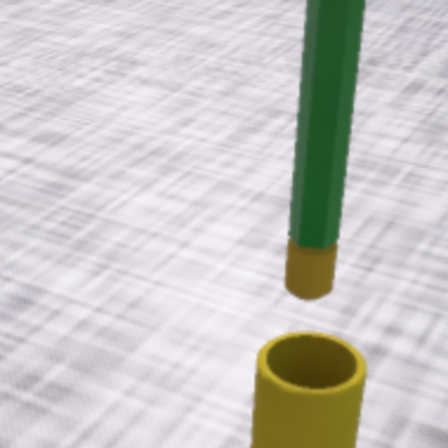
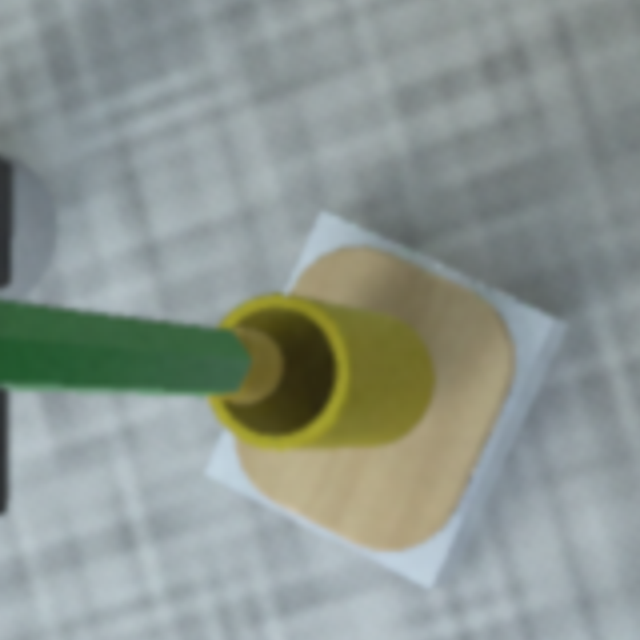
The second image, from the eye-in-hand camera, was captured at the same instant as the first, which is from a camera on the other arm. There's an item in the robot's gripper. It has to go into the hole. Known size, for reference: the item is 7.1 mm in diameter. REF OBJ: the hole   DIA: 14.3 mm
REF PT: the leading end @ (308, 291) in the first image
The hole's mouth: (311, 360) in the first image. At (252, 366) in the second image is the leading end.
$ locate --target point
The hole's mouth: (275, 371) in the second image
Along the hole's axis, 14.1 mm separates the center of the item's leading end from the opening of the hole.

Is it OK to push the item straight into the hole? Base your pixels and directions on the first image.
Yes. It's lined up and straight, so push it straight in.
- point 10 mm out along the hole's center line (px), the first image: (317, 307)
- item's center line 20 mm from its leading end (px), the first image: (320, 164)
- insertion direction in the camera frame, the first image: [0.00, 0.83, 0.56]
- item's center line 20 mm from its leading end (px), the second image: (170, 359)
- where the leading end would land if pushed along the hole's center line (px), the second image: (299, 370)
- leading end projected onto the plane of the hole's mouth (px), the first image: (300, 368)
